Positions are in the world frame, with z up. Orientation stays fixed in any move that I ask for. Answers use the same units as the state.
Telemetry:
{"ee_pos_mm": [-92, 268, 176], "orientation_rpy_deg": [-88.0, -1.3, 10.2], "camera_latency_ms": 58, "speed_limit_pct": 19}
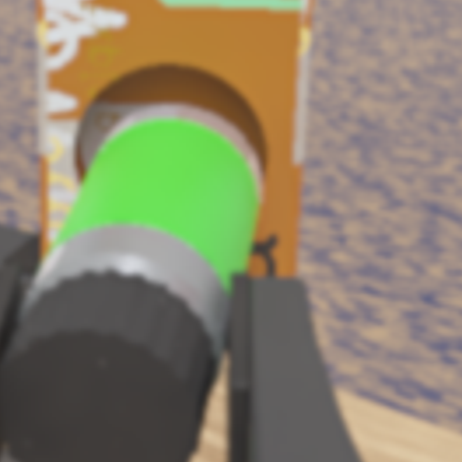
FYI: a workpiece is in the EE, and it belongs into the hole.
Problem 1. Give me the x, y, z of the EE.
[-92, 268, 176]
